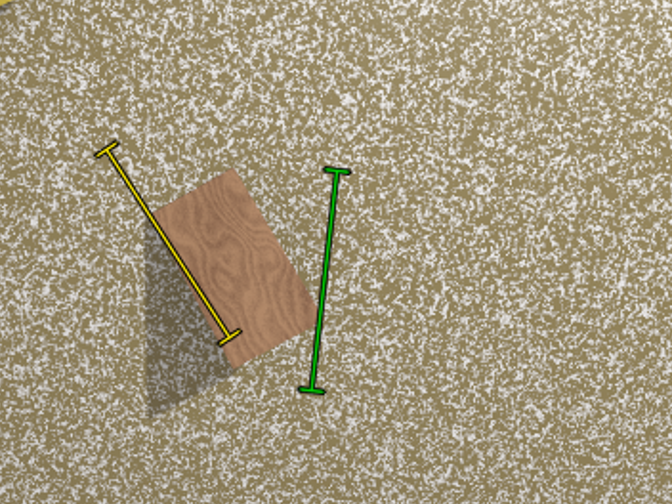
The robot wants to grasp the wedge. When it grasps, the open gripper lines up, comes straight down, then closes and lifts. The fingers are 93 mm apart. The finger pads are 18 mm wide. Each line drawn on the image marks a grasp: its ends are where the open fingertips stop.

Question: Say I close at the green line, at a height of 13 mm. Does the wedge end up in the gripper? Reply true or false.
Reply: false
